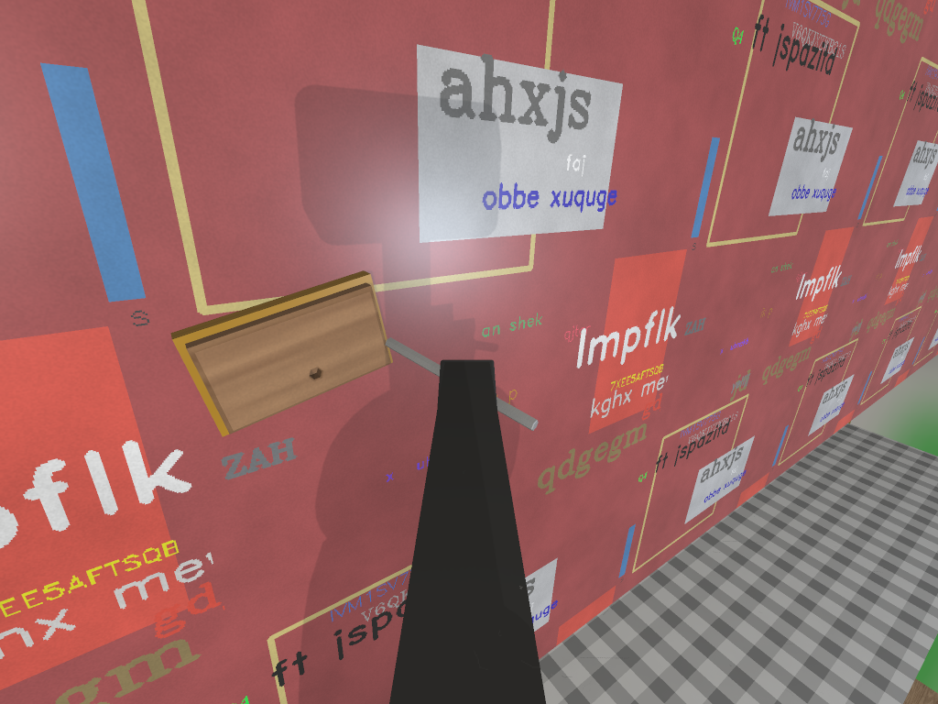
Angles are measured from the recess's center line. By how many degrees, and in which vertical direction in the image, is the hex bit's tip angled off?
10.4° up
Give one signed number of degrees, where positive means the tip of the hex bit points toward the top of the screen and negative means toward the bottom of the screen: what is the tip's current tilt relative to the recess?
10.4
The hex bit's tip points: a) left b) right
a
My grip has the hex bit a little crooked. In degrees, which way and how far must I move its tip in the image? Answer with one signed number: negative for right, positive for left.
-17.3°
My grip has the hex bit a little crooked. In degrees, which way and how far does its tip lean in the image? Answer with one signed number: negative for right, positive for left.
17.3°
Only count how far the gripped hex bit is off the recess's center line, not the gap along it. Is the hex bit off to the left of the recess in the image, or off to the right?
It's off to the right.
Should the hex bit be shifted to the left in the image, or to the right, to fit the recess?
It should be shifted to the left.
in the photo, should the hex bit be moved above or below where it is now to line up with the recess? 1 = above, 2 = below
2
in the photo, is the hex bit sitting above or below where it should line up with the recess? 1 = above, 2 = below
1
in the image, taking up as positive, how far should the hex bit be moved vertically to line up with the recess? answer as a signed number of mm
-6.1 mm
